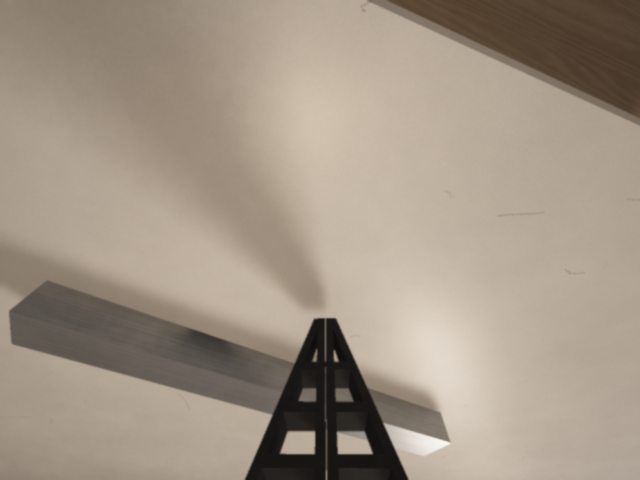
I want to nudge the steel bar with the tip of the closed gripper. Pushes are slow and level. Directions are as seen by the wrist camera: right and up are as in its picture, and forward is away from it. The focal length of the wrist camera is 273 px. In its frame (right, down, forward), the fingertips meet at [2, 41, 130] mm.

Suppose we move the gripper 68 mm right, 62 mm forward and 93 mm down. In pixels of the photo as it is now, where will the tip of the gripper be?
[419, 431]

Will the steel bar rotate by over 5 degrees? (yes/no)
yes

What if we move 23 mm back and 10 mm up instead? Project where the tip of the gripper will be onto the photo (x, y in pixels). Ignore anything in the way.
[326, 320]
